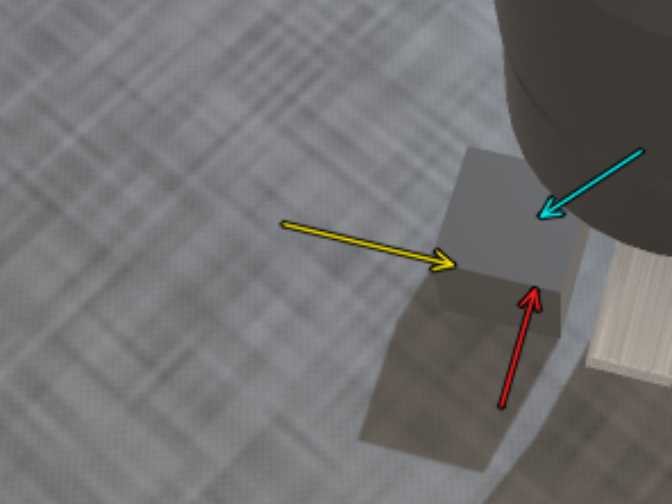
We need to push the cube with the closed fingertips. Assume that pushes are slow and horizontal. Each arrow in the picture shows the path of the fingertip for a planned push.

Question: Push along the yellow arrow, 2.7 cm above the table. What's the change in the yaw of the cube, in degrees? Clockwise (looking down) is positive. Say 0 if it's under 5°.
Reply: -11
